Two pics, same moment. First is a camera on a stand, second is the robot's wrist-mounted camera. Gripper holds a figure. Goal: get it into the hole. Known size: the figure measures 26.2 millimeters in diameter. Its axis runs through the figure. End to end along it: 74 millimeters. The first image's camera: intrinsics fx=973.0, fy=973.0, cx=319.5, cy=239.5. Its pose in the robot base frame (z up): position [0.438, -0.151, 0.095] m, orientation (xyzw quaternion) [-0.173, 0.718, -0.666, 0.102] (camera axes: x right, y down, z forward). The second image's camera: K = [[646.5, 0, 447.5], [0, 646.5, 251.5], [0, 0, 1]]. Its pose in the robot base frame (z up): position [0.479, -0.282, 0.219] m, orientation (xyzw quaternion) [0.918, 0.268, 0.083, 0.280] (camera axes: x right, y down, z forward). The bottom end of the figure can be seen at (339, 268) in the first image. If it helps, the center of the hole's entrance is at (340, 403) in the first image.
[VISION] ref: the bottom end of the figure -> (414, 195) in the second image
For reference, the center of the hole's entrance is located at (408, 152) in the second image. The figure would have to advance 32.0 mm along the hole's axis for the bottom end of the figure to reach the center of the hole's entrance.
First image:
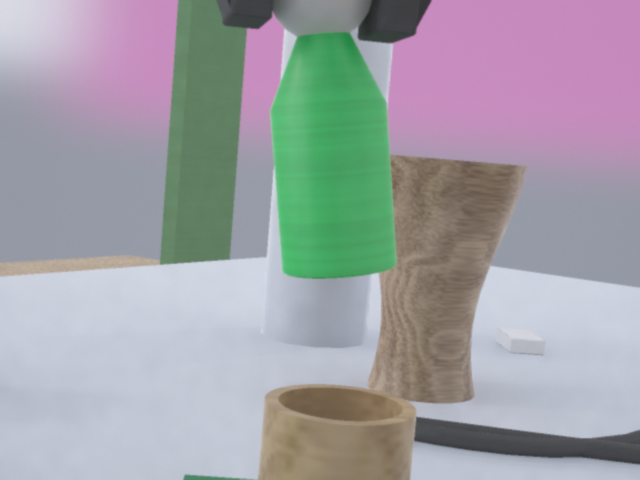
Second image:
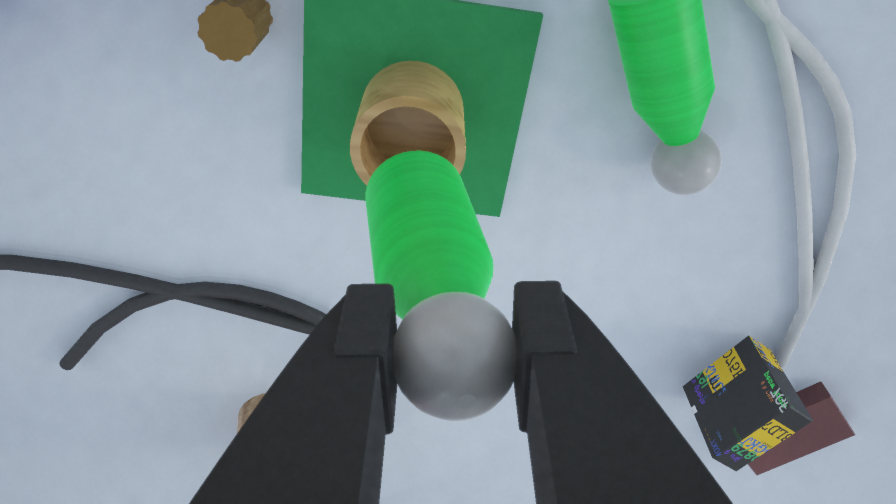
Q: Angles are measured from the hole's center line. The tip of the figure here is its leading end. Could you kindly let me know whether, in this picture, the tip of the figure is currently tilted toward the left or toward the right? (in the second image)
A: The tip is tilted toward the left.

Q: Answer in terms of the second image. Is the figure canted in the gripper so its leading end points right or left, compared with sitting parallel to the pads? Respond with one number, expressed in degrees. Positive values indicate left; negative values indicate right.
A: 9

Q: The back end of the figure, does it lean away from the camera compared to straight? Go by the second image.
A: No

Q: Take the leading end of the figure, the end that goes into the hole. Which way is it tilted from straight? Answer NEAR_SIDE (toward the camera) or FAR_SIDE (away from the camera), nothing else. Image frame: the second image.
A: FAR_SIDE

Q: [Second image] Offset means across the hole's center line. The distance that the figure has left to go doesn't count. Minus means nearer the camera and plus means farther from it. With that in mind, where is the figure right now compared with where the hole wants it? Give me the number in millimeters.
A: -2.9 mm

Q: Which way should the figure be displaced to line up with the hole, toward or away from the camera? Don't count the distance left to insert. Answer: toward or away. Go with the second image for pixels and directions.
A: away
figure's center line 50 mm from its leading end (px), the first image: (324, 46)
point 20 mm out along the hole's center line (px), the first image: (347, 319)
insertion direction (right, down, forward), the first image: [-0.08, 0.99, 0.09]
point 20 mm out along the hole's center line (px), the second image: (404, 182)
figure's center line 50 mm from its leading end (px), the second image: (444, 312)
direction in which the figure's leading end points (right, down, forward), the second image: [-0.16, -0.54, 0.82]
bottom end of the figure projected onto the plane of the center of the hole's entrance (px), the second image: (419, 144)
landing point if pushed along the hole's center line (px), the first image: (327, 405)
